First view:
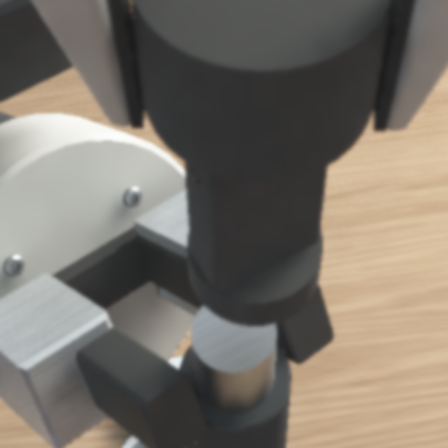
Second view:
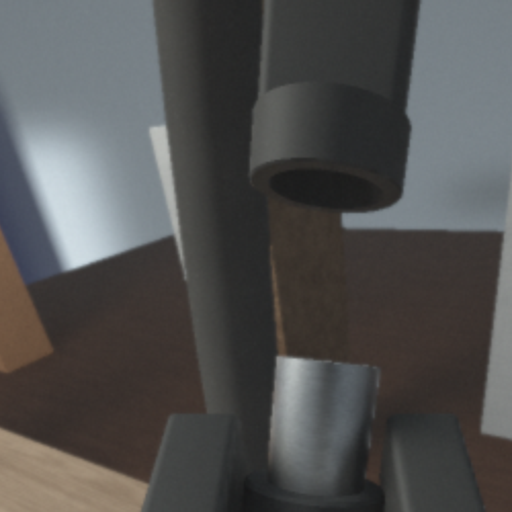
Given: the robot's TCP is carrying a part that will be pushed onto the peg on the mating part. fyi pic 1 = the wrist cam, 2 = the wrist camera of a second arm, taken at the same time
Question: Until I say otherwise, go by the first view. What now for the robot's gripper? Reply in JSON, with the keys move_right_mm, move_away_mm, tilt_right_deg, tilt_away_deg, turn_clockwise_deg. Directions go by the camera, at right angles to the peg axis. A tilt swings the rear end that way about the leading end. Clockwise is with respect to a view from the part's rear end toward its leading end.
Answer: {"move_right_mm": -3.8, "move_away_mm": -0.2, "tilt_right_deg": 0, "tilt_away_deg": 0, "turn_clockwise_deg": 0}
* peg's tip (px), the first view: [233, 332]
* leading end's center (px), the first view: [254, 267]
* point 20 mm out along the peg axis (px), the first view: [232, 280]
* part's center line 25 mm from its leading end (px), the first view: [256, 184]
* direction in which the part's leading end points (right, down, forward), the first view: [-0.01, 0.59, 0.81]
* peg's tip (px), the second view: [328, 362]
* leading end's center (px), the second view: [325, 190]
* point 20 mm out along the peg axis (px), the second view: [344, 219]
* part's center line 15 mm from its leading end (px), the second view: [337, 71]
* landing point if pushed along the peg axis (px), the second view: [309, 359]
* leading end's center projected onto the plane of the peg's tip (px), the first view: [253, 331]

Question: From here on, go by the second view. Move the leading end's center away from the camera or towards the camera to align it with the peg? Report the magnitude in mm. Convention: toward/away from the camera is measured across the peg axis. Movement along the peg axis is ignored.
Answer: 2.2 mm towards

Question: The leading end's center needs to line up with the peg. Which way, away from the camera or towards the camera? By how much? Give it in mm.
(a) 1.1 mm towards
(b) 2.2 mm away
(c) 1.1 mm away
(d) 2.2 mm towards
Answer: d
